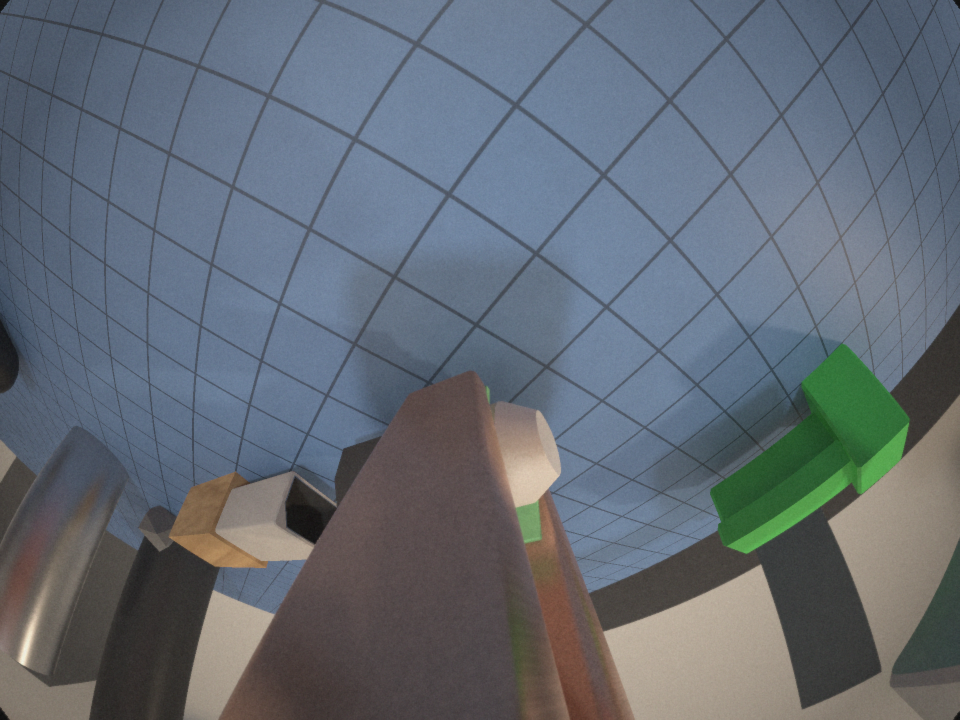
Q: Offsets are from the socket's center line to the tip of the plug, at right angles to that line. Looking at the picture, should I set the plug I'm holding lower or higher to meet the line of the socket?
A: lower
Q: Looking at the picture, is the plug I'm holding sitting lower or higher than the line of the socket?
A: higher
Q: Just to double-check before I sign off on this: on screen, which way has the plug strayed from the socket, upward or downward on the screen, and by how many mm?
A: Upward, 2.7 mm
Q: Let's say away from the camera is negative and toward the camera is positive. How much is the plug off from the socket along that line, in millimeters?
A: +5.3 mm
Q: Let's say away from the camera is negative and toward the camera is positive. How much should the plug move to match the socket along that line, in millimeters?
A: -5.3 mm
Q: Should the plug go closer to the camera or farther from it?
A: Farther
